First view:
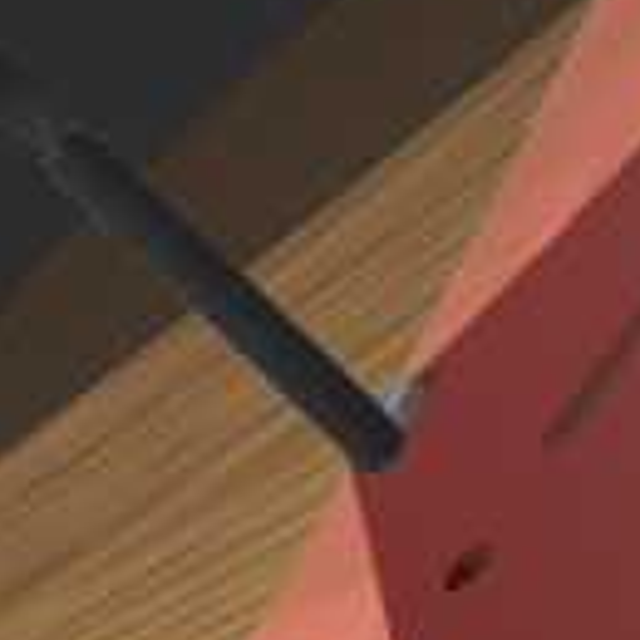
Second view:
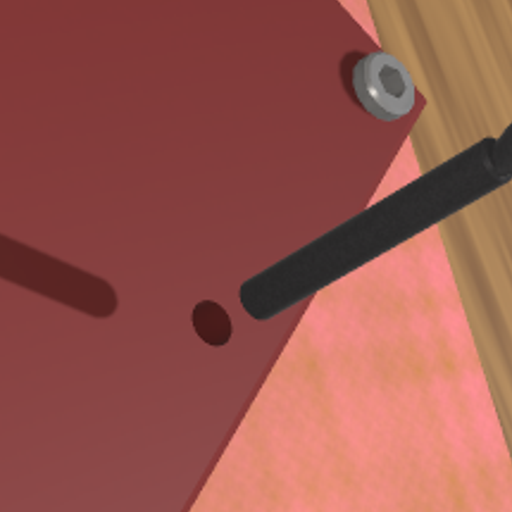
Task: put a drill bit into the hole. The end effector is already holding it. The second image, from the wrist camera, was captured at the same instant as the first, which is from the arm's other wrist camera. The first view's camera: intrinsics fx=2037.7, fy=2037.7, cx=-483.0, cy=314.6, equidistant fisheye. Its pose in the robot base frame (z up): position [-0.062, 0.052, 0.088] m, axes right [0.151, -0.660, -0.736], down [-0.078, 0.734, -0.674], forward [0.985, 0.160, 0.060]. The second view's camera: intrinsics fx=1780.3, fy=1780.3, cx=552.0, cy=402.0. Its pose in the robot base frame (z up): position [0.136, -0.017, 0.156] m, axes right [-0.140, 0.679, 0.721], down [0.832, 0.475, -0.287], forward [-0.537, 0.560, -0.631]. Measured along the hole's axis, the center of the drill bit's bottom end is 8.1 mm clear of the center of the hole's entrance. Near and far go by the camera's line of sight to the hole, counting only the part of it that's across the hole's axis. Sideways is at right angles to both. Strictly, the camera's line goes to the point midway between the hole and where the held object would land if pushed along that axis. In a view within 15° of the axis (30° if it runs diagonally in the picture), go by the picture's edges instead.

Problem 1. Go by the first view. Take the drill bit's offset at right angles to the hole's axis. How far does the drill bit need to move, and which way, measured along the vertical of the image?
1 mm toward the bottom
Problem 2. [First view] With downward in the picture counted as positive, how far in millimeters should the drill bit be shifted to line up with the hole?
+1 mm
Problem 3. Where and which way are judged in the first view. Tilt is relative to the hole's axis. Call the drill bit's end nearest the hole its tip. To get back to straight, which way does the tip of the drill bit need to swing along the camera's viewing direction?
Toward the camera
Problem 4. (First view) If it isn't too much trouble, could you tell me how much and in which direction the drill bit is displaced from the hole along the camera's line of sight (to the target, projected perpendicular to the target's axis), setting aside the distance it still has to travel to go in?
2 mm away from the camera
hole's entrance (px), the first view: x=469, y=565
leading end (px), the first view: x=386, y=454
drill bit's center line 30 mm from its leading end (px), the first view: x=26, y=111
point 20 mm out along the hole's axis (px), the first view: x=240, y=338
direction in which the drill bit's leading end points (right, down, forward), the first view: [0.75, 0.66, 0.01]
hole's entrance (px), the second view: x=212, y=323
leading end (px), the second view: x=254, y=301
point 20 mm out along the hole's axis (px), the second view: x=368, y=241
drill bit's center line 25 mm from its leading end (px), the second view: x=476, y=171
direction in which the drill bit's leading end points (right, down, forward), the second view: [-0.74, 0.34, 0.59]
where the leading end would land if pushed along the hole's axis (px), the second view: x=194, y=333
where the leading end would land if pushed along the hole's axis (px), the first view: x=474, y=543
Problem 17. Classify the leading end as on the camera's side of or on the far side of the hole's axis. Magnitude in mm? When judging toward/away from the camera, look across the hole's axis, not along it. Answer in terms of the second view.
camera's side, 2 mm
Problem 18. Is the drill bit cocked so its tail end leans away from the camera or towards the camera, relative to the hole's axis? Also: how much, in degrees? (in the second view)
away, 4°
